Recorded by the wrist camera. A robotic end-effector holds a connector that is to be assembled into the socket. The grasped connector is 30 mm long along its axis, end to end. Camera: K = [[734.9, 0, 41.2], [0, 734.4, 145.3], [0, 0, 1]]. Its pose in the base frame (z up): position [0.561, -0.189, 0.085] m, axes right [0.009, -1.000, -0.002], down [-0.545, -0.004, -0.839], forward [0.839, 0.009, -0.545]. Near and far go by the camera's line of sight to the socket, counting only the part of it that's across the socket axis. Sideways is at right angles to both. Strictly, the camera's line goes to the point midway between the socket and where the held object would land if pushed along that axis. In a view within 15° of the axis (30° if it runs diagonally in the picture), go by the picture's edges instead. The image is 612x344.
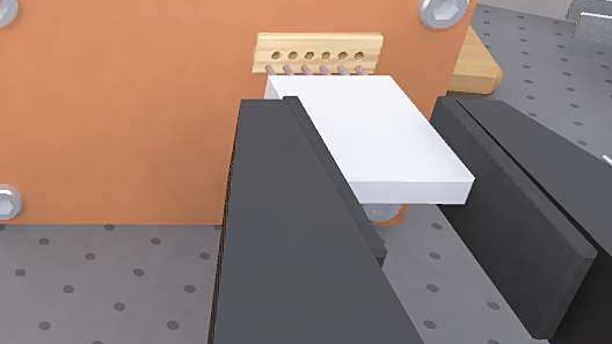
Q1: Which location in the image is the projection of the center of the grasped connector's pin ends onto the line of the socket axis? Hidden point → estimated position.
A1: [337, 84]
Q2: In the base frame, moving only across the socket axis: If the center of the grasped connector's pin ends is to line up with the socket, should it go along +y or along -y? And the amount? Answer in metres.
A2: 0.004 m -y
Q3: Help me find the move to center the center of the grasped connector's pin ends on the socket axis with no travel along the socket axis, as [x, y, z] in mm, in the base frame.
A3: [0.0, -4.0, -2.7]
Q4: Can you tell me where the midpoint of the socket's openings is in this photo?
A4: [317, 56]
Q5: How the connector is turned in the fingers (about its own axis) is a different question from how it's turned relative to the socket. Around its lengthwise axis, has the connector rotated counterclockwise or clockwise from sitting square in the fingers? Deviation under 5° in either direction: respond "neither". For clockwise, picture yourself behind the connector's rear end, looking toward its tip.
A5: neither
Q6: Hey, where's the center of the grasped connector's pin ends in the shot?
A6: [313, 67]
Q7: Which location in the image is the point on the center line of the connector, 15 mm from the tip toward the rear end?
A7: [349, 122]
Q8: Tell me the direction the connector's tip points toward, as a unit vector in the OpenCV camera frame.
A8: [0.01, -0.54, 0.84]
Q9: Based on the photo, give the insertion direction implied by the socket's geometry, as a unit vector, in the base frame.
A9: [1.00, 0.00, 0.00]
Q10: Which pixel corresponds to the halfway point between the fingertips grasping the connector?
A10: [356, 133]
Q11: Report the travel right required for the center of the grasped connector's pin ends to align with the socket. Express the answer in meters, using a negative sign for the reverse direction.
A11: 0.001
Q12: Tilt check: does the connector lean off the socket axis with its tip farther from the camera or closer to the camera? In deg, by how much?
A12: 0°
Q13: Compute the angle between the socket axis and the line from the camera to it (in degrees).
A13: 32
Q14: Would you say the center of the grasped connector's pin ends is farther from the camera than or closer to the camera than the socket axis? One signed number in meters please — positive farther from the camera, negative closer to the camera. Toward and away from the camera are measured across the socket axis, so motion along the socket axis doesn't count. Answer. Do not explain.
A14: -0.005
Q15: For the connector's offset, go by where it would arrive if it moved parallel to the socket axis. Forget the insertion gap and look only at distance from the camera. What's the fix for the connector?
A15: Move it away from the camera.
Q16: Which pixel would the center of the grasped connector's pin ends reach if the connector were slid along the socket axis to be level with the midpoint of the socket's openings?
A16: [295, 40]
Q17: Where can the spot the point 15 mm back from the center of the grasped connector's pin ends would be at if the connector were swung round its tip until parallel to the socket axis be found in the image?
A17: [349, 122]
